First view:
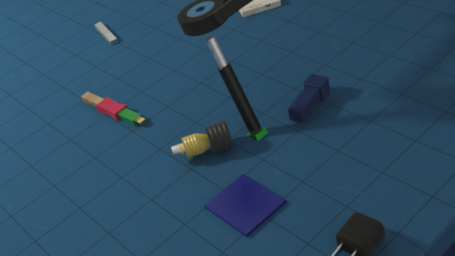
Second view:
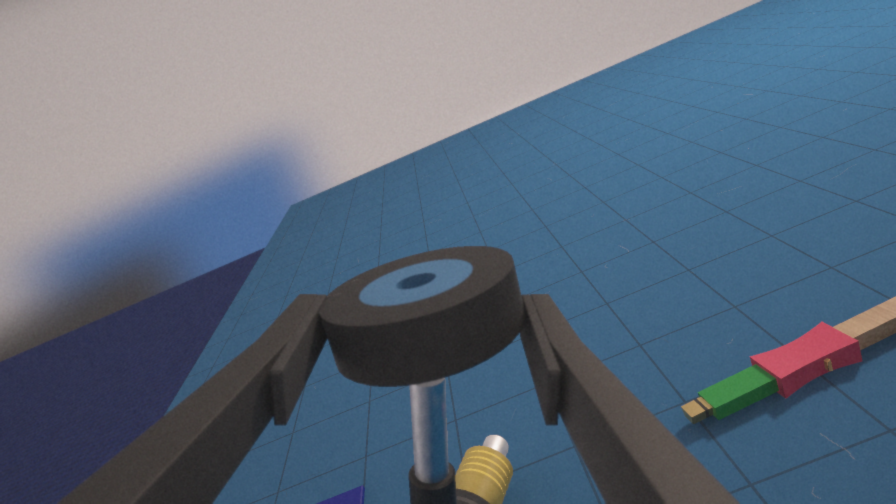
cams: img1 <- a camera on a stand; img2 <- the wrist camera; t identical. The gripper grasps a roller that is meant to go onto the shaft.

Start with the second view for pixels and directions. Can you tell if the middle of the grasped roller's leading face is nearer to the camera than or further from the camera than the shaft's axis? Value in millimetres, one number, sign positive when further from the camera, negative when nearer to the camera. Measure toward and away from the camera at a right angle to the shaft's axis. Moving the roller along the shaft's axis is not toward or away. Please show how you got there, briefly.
The second view: leading end at (431, 336), shaft at (427, 376)
The first view: leading end at (206, 22), shaft at (210, 38)
Let g be the gap along the axis, d the offset away from the second view's camera, and s the offset to the right in the second view
s ≈ 1.5 mm
In the second view it looks 9.4 mm out along the axis: 0.86 g + 0.52 d = 9.4
In the first view it looks 3.5 mm across the axis (right is positive): -0.88 d - 0.47 s = 3.5
Solving: g = 13.8 mm, d = -4.8 mm
So: -4.8

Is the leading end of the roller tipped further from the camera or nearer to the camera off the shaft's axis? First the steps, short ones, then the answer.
If it were straight, the roller would be seen about 62° from end-on
It's seen about 67° from end-on
Its tail end leans 67 - 62 = 5° further from the camera, so its leading end points nearer to the camera
So: nearer

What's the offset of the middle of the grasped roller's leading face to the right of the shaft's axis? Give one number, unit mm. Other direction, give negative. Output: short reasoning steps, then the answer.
Leading end at (431, 336), shaft at (427, 376)
Gap along the axis ≈ 13.9 mm
Pushed straight on, it lands at (433, 386)
Its miss has a component of 6.1 px to the right
Scale that way ≈ 3.96 px/mm
Offset = 6.1 / 3.96 = 1.5 mm
So: 1.5

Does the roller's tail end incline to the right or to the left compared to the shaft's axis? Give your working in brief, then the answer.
Leading end at (431, 336)
10 mm back along its center line: (420, 299)
If it were straight, that would be at (429, 299)
The difference has a component of 8.7 px to the left
At about 4.23 px/mm, that's 8.7 / 4.23 = 2.1 mm
Its tail end leans asin(2.1 / 10) = 12° that way, so its leading end points to the right
So: left
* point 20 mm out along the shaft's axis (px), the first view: (200, 19)
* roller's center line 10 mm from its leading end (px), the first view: (202, 13)
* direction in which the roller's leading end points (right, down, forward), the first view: [0.36, 0.76, 0.54]
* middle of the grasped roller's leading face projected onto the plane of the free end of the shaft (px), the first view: (213, 35)

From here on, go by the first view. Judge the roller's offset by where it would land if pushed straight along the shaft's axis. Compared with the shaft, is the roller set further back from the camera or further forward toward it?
Further back

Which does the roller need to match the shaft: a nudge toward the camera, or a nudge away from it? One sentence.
It needs a nudge toward the camera.

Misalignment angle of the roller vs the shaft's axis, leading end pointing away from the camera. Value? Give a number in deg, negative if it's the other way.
12
